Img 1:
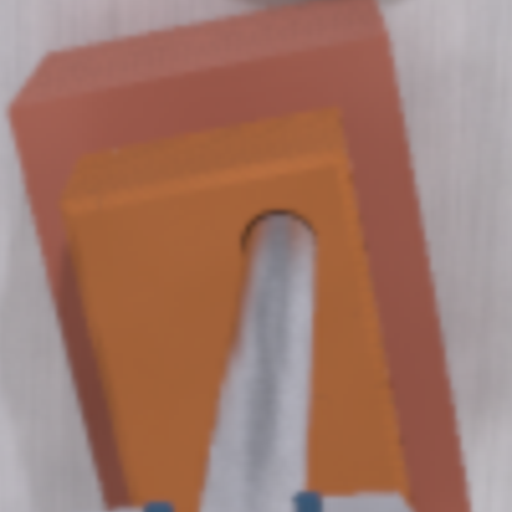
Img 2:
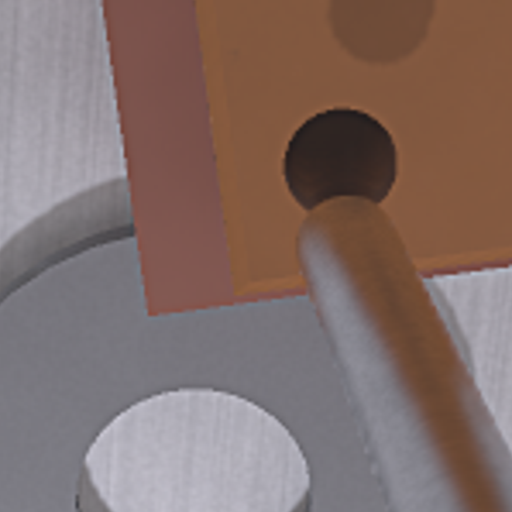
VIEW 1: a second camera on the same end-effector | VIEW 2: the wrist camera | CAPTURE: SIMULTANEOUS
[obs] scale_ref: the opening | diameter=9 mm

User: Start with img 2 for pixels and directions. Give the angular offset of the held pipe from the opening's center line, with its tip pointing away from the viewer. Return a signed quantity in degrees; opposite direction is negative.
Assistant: 0
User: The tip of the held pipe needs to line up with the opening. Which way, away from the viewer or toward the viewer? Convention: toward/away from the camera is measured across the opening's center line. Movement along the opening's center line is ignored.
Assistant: Toward
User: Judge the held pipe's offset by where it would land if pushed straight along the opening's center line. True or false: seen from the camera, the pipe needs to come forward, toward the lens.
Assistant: True
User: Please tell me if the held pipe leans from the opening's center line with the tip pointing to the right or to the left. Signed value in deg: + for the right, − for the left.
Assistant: -2
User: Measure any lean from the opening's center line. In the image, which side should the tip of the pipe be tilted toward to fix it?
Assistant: Right
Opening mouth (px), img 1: (278,247)
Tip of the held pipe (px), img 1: (280,248)
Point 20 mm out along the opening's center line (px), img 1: (278,302)
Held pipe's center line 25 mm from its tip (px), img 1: (272,329)
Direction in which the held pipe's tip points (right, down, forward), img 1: [0.05, -0.36, 0.93]
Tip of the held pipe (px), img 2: (346,246)
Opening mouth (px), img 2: (340,165)
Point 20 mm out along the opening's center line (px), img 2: (363,235)
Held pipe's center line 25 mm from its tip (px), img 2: (390,346)
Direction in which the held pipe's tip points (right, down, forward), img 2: [-0.06, -0.40, 0.92]
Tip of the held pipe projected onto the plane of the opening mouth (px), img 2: (334,205)
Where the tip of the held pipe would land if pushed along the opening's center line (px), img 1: (280,219)
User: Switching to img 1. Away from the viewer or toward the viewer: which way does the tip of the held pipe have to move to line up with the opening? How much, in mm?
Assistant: 3.3 mm away
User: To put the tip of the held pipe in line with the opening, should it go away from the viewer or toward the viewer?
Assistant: Away
